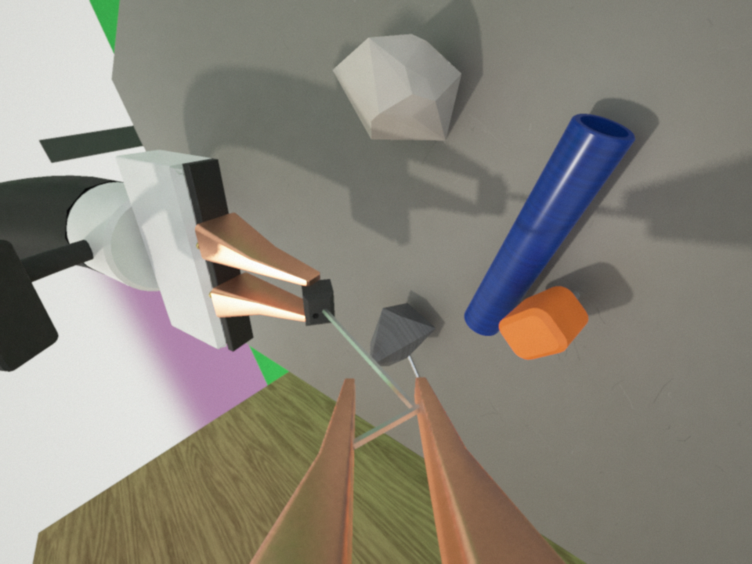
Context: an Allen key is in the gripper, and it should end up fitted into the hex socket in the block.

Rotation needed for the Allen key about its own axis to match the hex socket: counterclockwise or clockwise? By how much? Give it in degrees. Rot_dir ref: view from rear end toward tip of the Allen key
Unclear from this view: somewhere between 17° clockwise and 29° counterclockwise. I'd look again from closer, or from another side.
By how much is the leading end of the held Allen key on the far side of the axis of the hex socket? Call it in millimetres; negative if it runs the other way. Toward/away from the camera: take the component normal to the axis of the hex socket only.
-3.0
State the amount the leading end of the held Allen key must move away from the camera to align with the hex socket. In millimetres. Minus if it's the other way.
3.0
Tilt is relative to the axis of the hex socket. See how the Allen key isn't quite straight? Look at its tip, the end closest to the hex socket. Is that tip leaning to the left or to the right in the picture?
Left
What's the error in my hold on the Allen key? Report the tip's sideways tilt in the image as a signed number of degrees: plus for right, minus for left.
-19°
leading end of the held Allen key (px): (324, 310)
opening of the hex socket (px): (315, 316)
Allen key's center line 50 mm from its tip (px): (378, 369)
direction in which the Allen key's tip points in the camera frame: [-0.54, -0.41, 0.73]
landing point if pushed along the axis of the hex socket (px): (324, 309)
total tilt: 19°
